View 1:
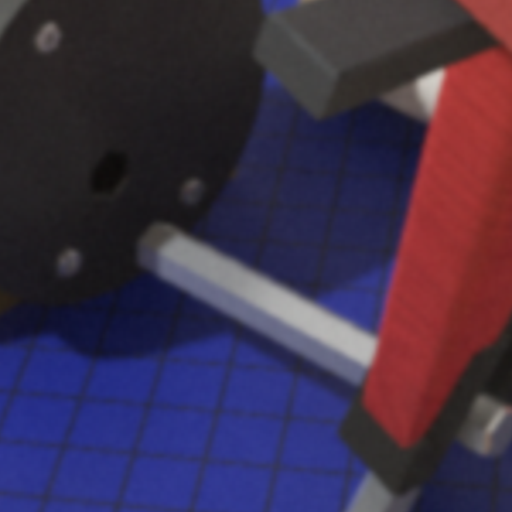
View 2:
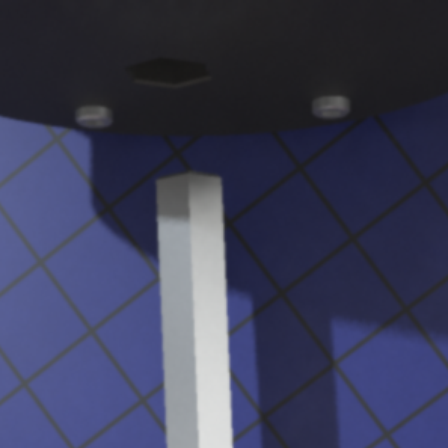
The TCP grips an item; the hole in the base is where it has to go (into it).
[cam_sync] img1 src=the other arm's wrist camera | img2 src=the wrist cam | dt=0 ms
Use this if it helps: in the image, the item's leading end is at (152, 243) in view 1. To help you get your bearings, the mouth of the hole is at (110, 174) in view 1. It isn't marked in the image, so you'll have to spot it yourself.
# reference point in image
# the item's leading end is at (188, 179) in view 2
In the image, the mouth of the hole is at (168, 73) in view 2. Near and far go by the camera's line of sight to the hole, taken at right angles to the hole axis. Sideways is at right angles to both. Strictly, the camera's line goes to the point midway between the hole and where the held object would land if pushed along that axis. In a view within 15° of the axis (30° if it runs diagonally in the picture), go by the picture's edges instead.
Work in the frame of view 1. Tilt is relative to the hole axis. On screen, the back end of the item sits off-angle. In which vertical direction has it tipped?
Up
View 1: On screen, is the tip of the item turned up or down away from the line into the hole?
down
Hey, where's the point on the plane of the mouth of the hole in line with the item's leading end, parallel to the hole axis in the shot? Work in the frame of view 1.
(117, 221)
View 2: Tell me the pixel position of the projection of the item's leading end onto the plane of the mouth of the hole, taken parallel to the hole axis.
(188, 102)
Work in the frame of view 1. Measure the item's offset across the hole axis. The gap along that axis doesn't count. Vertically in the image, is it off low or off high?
Low
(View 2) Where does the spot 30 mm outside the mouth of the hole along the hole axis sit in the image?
(170, 366)
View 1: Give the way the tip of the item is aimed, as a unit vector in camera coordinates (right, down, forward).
[-0.73, -0.33, 0.59]
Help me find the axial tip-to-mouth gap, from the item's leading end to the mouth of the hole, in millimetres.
9 mm
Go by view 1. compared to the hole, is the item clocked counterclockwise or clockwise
clockwise
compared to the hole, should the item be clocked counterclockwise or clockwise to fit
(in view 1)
counterclockwise
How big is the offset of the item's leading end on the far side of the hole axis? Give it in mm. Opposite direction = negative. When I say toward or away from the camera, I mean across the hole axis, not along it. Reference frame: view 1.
8
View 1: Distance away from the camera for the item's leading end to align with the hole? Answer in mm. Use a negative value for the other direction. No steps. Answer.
-8
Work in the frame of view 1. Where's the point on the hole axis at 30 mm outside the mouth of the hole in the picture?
(240, 254)
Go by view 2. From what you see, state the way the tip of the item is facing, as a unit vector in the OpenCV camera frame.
[-0.04, -1.00, -0.01]
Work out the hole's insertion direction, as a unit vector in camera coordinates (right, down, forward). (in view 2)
[-0.01, -1.00, -0.05]
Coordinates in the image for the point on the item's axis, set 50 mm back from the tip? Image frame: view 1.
(391, 372)
